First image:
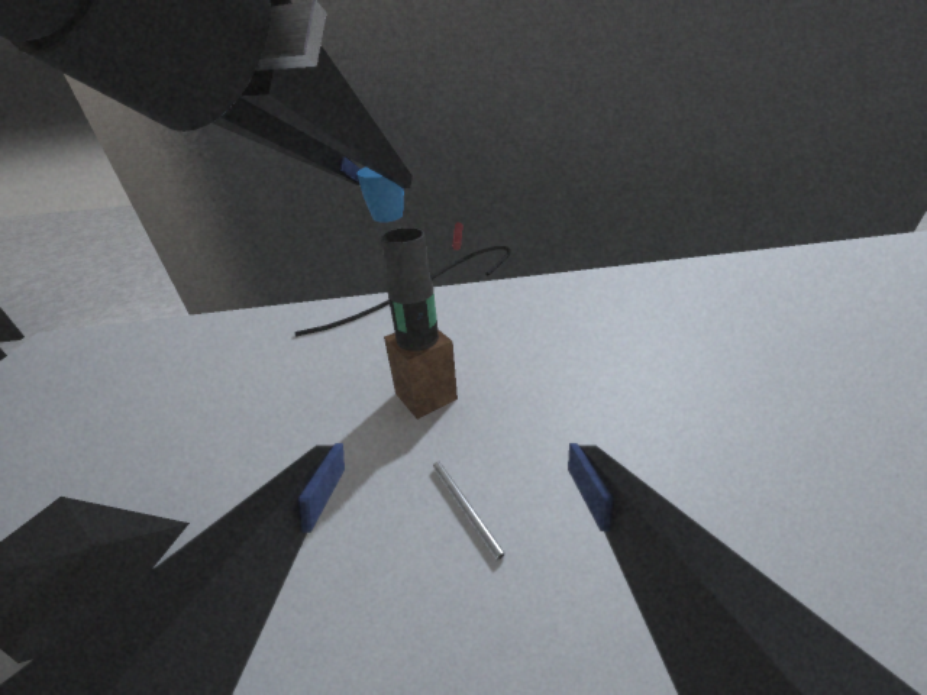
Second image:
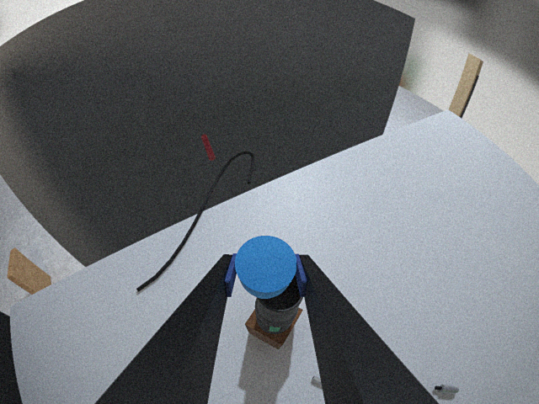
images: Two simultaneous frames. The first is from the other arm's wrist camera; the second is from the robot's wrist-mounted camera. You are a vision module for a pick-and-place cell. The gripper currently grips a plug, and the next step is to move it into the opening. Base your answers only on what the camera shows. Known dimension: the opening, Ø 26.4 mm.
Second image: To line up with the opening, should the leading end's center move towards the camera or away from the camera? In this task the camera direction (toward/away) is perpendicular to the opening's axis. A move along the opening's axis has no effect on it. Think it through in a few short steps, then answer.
The second image: leading end at (264, 281), opening at (280, 288)
The first image: leading end at (387, 216), opening at (402, 234)
Let g be the gap along the axis, d the offset away from the second image's camera, and s the offset to the right in the second image
s ≈ -9.4 mm
In the second image it looks 2.1 mm out along the axis: 0.34 g + 0.94 d + 0.1 s = 2.1
In the first image it looks 12.7 mm out along the axis: 0.94 g + 0.25 d - 0.22 s = 12.7
Solving: g = 11.6 mm, d = -0.9 mm
Answer: away
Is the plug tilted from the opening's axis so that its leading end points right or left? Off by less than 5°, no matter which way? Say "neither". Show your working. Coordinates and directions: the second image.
Leading end at (264, 281)
20 mm back along its center line: (265, 269)
If it were straight, that would be at (264, 266)
The difference has a component of 1.1 px right
At about 2.13 px/mm, that's 1.1 / 2.13 = 0.5 mm
Its upper end leans asin(0.5 / 20) = 1° that way, so its leading end points left
Answer: neither
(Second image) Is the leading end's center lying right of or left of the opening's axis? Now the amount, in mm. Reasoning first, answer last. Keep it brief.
Leading end at (264, 281), opening at (280, 288)
Gap along the axis ≈ 11.6 mm
Pushed straight in, it lands at (264, 288)
Its miss has a component of 15.8 px left
Scale that way ≈ 1.69 px/mm
Offset = 15.8 / 1.69 = 9.3 mm
Answer: left, 9.3 mm
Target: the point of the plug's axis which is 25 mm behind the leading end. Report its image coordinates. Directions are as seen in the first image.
(380, 176)
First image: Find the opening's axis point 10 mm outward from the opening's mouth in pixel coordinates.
(400, 219)
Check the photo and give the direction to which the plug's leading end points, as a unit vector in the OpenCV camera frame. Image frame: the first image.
[0.06, 0.77, 0.64]
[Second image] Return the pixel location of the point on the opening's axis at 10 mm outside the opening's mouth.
(281, 282)
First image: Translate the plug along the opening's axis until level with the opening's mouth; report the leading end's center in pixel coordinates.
(390, 233)
